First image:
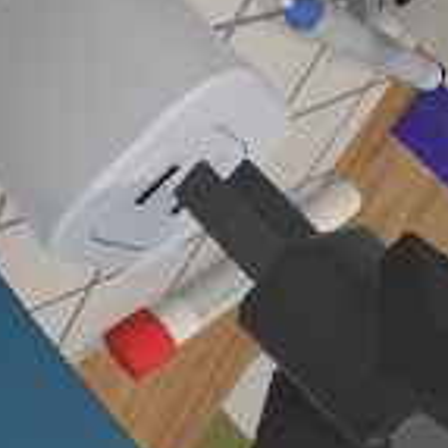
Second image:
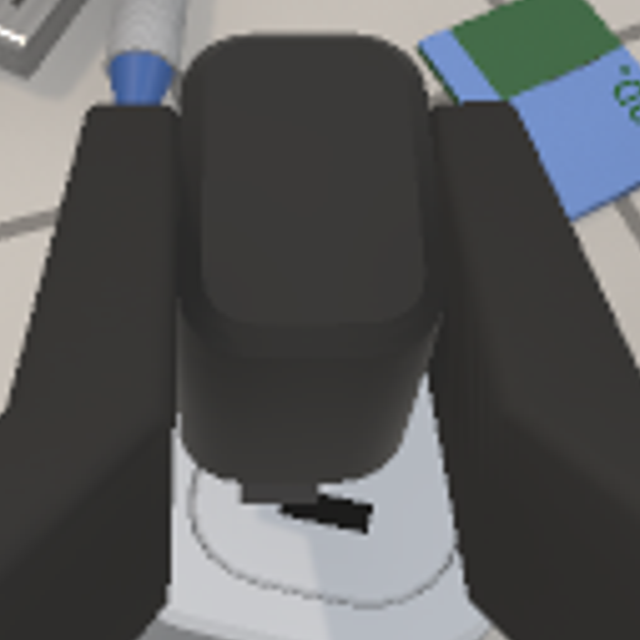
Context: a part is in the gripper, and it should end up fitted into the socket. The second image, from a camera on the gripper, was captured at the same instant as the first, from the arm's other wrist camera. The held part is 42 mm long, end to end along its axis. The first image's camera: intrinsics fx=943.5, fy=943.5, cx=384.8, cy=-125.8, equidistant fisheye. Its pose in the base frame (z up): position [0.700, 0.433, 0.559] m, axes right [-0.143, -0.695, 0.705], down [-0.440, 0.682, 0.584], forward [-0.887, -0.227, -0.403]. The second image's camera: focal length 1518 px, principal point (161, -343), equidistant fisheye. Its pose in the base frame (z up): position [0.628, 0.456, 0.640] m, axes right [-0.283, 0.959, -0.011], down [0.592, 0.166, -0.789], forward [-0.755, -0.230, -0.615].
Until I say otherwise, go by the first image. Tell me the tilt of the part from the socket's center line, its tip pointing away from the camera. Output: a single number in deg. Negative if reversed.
+1
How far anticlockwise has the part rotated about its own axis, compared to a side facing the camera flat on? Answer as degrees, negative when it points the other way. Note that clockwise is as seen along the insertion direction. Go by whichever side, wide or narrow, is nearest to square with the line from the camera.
+23
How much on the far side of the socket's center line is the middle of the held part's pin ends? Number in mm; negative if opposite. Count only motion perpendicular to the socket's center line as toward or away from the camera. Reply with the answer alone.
-1.8
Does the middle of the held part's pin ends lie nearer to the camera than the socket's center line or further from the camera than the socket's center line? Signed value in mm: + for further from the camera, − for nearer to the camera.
-1.8
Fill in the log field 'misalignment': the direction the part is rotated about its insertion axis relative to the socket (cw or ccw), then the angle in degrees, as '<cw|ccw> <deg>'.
ccw 15
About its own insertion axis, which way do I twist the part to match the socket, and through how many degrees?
Clockwise, through 15 degrees.
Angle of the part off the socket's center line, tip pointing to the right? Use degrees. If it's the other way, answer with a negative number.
0
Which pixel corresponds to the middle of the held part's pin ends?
(211, 174)
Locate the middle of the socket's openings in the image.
(173, 191)
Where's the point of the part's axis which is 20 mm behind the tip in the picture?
(309, 277)
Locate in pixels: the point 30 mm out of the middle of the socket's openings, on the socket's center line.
(321, 347)
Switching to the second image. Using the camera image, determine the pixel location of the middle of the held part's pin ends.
(277, 429)
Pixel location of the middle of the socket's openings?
(343, 445)
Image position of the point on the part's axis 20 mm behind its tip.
(290, 329)
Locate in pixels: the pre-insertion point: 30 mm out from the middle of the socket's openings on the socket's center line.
(379, 285)
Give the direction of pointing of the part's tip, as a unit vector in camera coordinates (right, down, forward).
[0.01, 0.78, 0.62]
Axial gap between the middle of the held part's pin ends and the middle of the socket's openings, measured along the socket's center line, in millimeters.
2.3 mm
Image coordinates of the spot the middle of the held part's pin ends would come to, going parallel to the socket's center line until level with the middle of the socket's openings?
(275, 439)
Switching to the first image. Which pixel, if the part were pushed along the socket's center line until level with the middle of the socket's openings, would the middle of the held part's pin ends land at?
(200, 162)
